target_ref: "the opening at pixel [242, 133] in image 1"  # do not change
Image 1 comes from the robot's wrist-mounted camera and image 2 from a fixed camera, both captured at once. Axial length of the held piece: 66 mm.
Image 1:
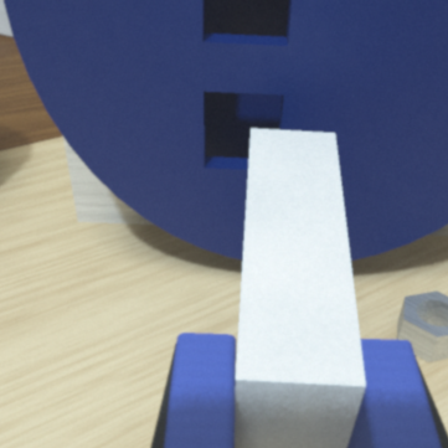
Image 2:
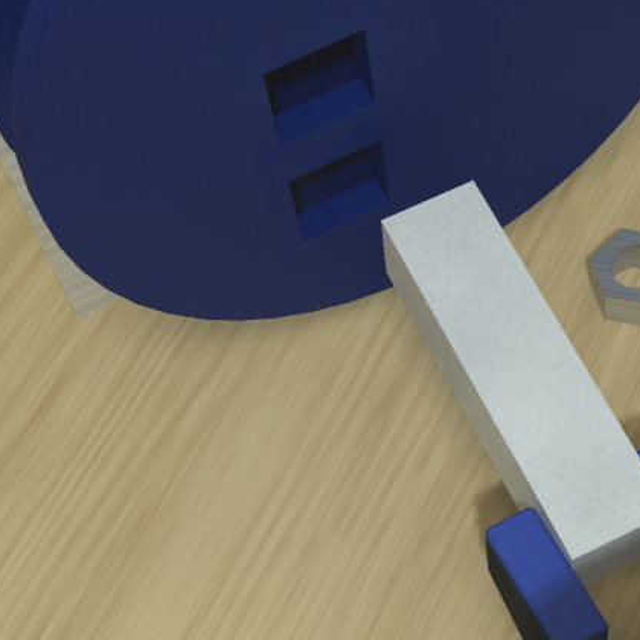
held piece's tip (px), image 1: [289, 169]
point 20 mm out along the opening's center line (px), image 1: [241, 174]
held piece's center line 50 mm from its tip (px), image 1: [292, 338]
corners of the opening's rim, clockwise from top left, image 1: [203, 91], [283, 94], [277, 171], [204, 168]
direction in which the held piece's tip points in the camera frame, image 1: [0.04, -0.76, 0.64]
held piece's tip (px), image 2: [428, 227]
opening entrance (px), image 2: [340, 192]
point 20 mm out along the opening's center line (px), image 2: [393, 275]
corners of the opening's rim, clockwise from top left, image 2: [288, 182], [381, 139], [390, 201], [302, 242]
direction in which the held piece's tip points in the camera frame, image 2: [-0.45, -0.81, 0.37]
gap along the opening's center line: 13.1 mm
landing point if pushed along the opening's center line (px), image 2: [393, 174]
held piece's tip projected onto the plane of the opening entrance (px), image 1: [286, 142]
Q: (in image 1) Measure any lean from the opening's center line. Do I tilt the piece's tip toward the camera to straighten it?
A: No.
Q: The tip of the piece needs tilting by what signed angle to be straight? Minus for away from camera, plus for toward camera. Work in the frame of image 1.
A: -5°
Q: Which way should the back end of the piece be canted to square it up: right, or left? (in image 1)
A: It should be canted right.
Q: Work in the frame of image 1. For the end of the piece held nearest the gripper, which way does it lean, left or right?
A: left
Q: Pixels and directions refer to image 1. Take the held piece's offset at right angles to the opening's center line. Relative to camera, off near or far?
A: Far
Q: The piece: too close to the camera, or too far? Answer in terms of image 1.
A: Too far
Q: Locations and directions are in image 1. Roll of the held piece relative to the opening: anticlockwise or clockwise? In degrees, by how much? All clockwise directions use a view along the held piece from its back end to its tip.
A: 0°
